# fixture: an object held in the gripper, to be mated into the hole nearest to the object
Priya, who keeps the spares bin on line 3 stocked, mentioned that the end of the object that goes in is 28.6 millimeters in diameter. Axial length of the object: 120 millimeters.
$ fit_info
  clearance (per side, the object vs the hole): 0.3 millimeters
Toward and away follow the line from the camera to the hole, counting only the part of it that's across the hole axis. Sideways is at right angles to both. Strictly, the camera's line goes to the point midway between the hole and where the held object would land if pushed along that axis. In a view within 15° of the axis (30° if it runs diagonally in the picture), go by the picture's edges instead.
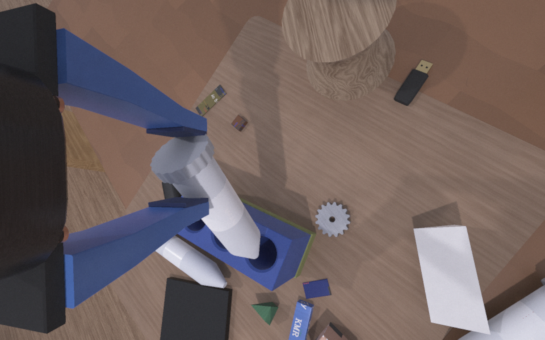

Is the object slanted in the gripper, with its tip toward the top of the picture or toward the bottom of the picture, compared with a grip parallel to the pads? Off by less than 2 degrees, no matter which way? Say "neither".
Down

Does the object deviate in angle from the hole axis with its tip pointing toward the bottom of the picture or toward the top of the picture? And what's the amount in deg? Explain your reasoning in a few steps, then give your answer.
Tip at (254, 255)
50 mm back along its center line: (230, 221)
If it were straight, that would be at (222, 264)
The difference has a component of 39.4 px toward the top of the picture
At about 1.44 px/mm, that's 39.4 / 1.44 = 27.4 mm
Its tail end leans asin(27.4 / 50) = 33° that way, so its tip points toward the bottom of the picture
Final answer: Down, 33 degrees

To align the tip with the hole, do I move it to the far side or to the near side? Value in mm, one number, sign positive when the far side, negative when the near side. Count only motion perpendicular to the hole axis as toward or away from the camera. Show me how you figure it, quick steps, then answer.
Tip at (254, 255), hole at (260, 253)
Gap along the axis ≈ 9.4 mm
Pushed straight in, it lands at (259, 253)
Its miss has a component of 1.3 px to the far side
Scale that way ≈ 1.03 px/mm
Offset = 1.3 / 1.03 = 1.3 mm
Final answer: -1.3

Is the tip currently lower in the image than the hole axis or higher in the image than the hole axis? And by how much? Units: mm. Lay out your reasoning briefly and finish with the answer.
Tip at (254, 255), hole at (260, 253)
Gap along the axis ≈ 9.4 mm
Pushed straight in, it lands at (259, 253)
Its miss has a component of 0.1 px toward the bottom of the picture
Scale that way ≈ 1.18 px/mm
Offset = 0.1 / 1.18 = 0.1 mm
Final answer: Lower, 0.1 mm

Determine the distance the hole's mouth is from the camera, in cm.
25.2 cm

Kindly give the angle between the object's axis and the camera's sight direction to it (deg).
36 degrees

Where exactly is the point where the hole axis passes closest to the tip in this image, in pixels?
(256, 254)
